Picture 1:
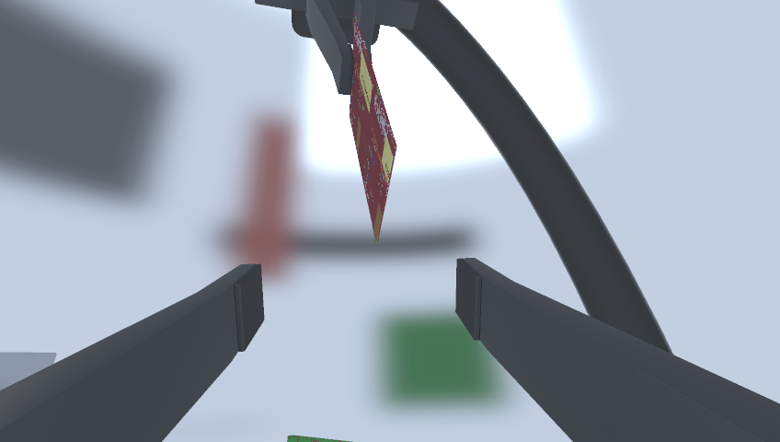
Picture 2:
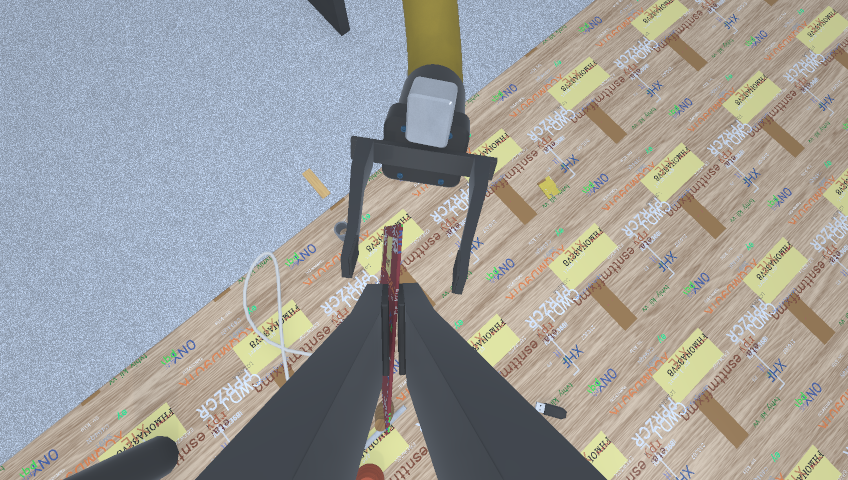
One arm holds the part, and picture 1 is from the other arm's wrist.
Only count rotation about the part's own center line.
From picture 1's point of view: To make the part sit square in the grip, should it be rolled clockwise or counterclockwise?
Clockwise
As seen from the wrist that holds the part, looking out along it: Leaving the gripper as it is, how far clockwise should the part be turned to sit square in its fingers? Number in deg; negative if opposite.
-5
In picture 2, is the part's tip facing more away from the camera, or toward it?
Away
